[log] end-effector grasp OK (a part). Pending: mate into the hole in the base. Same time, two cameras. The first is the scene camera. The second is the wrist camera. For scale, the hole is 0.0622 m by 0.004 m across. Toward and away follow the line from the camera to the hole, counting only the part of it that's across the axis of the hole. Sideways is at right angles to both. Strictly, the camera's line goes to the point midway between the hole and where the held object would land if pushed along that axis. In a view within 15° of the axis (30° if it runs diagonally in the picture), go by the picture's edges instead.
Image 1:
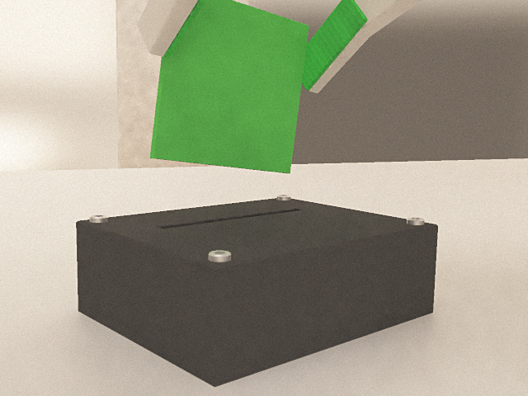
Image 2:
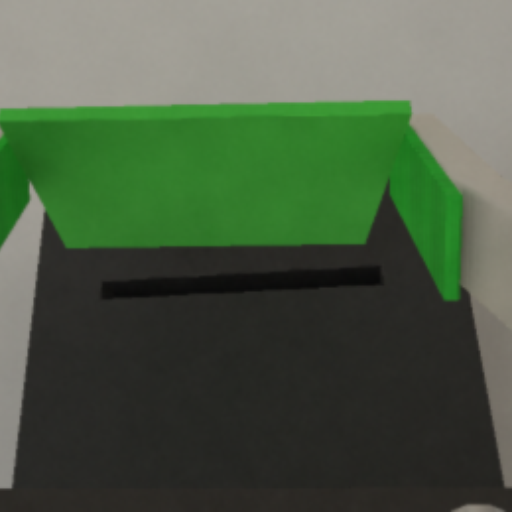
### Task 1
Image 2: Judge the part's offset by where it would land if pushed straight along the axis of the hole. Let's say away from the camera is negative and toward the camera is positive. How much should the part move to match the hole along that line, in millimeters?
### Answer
+4.0 mm

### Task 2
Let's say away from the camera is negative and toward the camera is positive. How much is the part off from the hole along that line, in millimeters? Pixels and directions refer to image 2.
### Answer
-4.0 mm

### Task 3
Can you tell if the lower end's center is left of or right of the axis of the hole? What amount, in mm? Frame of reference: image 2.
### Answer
left, 0.5 mm

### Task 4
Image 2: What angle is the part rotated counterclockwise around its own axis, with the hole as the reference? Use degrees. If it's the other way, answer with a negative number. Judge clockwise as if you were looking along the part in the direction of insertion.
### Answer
0

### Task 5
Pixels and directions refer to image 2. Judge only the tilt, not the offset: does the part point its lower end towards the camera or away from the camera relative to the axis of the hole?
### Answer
away

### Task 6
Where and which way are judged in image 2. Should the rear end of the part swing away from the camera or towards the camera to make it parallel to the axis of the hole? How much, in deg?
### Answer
away, 4°
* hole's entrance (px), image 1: (236, 217)
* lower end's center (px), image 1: (225, 166)
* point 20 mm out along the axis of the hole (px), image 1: (236, 160)
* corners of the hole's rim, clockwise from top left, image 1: (157, 226), (295, 208), (303, 209), (163, 228)
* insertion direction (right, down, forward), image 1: [-0.02, 0.99, 0.15]
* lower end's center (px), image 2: (214, 240)
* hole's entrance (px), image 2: (238, 282)
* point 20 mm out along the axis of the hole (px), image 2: (223, 252)
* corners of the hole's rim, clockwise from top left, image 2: (101, 281), (381, 265), (383, 284), (100, 299)
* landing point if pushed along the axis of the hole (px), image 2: (228, 267)
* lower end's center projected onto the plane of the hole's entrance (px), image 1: (225, 216)

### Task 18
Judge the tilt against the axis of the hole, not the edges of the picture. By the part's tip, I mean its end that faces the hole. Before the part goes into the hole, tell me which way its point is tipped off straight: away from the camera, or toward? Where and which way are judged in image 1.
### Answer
Toward

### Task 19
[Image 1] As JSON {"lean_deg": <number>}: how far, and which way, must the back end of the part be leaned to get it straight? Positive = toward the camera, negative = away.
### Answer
{"lean_deg": 5}
